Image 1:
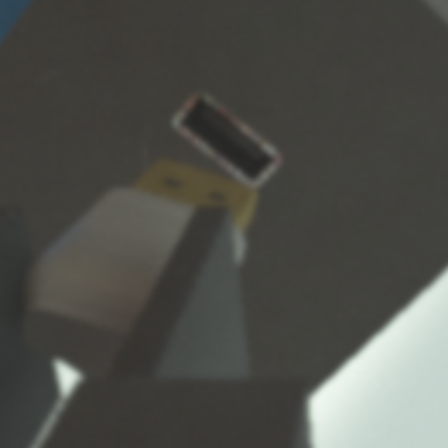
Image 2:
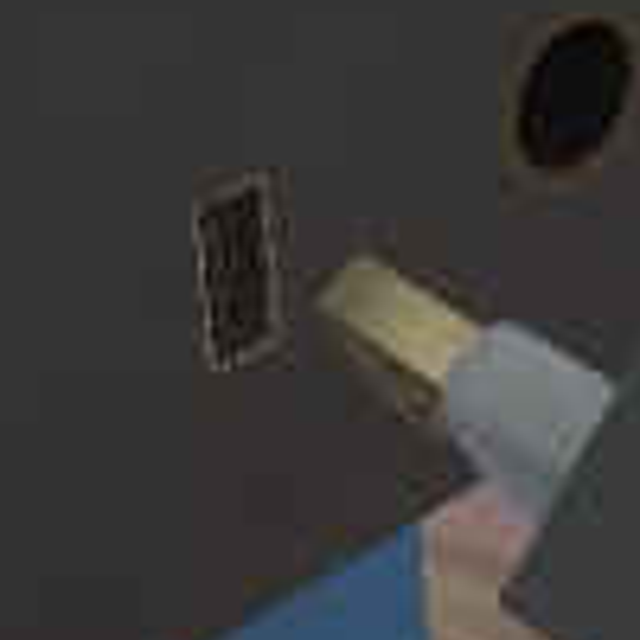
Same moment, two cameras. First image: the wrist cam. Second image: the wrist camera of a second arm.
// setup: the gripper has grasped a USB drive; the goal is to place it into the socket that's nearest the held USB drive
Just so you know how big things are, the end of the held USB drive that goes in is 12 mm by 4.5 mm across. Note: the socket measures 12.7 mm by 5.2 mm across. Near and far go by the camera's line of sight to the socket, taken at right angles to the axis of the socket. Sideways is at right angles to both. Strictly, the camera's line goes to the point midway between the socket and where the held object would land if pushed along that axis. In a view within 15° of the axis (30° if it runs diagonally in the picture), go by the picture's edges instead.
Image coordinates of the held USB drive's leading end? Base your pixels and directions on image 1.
(206, 188)
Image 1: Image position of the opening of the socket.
(227, 140)
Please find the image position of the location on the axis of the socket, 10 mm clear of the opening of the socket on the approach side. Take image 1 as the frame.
(212, 169)
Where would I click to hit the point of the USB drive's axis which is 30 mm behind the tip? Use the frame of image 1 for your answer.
(108, 311)
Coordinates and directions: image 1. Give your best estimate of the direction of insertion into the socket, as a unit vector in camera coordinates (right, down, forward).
[0.00, -0.47, 0.89]
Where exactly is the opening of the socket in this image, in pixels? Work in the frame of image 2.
(236, 275)
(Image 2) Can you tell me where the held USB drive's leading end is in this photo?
(368, 323)
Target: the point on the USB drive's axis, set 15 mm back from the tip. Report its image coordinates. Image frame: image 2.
(536, 433)
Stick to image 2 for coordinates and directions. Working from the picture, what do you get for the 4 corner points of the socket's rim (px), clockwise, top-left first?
(197, 210), (258, 178), (274, 337), (214, 370)
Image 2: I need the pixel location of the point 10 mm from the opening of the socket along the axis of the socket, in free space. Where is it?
(333, 335)
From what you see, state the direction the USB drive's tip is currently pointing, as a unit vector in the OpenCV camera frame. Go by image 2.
[-0.68, -0.35, 0.64]
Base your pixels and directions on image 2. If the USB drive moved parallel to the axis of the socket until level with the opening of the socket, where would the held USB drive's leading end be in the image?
(255, 254)
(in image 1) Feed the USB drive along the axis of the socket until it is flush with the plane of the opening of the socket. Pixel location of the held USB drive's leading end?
(224, 153)
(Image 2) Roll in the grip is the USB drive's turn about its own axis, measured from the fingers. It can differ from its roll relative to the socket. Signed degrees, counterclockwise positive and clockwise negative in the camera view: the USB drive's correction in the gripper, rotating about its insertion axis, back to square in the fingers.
17°
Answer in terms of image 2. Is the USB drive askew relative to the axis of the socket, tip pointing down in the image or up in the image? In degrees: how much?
up, 1°
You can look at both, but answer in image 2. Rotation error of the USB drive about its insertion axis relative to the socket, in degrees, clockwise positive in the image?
-27
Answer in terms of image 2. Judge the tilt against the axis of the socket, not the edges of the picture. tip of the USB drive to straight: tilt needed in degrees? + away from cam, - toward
+5°
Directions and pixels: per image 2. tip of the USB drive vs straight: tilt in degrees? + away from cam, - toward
-5°
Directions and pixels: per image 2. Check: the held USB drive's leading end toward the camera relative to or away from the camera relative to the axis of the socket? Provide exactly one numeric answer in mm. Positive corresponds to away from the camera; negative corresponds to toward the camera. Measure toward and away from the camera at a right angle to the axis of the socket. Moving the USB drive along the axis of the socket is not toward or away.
0.5
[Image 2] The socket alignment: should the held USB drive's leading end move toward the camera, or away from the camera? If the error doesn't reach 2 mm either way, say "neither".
neither
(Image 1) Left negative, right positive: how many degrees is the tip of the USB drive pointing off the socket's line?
5°
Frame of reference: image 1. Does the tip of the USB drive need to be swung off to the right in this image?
No.
